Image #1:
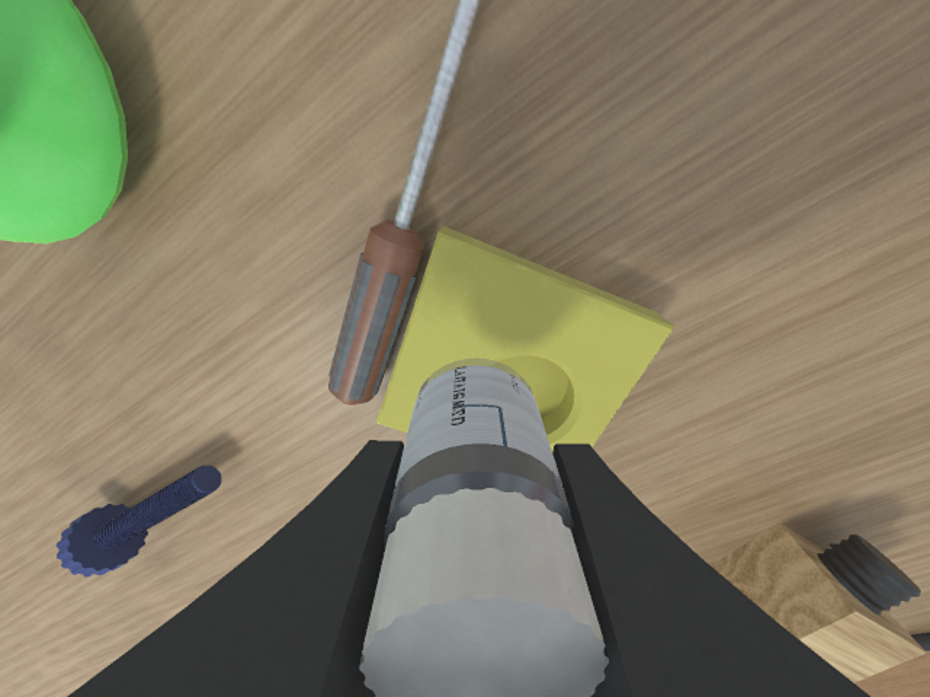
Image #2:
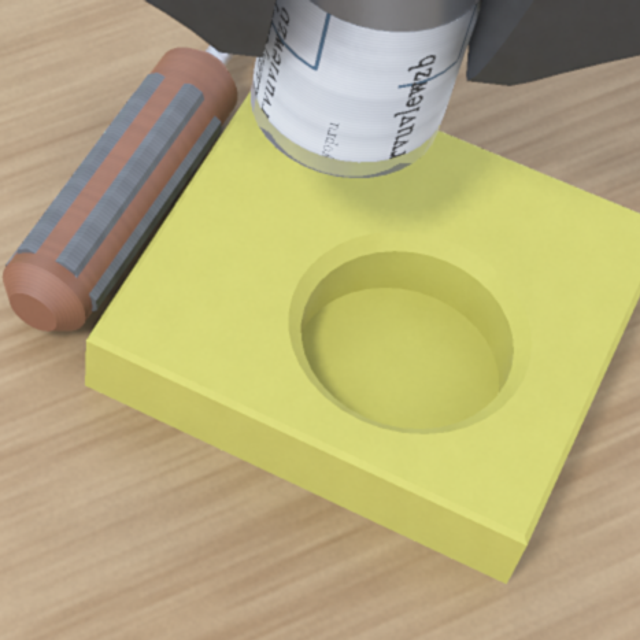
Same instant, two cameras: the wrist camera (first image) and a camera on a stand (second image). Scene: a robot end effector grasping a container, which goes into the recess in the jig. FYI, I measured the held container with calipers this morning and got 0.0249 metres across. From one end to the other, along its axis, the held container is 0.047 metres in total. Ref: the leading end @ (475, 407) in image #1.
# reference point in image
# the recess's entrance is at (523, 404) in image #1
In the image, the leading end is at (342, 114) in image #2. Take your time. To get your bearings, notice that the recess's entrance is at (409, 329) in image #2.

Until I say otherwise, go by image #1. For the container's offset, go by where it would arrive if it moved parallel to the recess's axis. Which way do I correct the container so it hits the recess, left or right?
right
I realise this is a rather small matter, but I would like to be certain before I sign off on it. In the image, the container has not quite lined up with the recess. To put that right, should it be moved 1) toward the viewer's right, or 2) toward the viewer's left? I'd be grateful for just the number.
1
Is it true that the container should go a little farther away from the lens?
Yes
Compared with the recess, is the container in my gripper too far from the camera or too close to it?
It's too close to the camera.
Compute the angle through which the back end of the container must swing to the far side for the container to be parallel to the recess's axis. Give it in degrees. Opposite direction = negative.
1
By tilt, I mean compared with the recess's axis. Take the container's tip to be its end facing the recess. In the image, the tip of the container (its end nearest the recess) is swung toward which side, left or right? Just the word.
left
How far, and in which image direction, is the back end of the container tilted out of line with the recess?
2° to the right
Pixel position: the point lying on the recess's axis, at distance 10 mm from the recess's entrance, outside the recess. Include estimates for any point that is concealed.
(527, 425)
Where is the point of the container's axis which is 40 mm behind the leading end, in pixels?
(481, 601)
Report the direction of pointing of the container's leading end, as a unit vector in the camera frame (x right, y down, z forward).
[-0.01, -0.43, 0.90]
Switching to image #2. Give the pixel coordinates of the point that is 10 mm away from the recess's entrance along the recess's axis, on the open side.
(423, 287)
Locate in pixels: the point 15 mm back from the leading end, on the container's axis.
(364, 32)
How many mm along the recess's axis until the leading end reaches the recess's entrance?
25 mm
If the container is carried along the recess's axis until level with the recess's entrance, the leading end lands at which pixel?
(317, 229)
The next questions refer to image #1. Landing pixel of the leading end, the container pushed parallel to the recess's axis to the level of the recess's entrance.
(476, 356)
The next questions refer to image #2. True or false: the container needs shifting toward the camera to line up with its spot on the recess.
True
